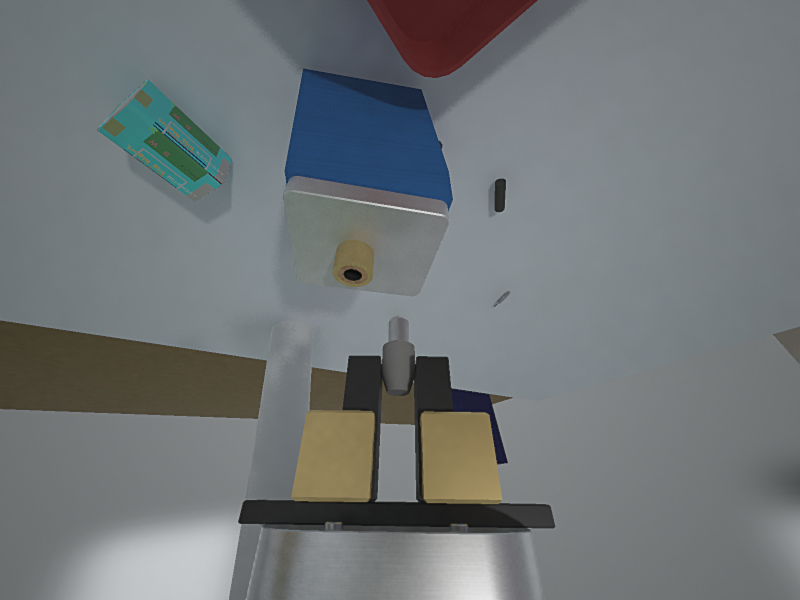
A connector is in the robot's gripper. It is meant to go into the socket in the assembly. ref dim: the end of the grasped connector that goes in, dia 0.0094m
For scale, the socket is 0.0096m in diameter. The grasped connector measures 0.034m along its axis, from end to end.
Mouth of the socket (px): (352, 275)
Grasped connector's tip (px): (399, 320)
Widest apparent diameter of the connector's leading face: 14 px
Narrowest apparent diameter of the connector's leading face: 7 px
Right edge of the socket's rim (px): (362, 275)
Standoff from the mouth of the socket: 25.8 mm
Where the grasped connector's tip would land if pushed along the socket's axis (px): (399, 277)
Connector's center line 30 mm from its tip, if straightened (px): (398, 382)
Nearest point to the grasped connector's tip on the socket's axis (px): (347, 317)
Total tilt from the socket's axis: 0°
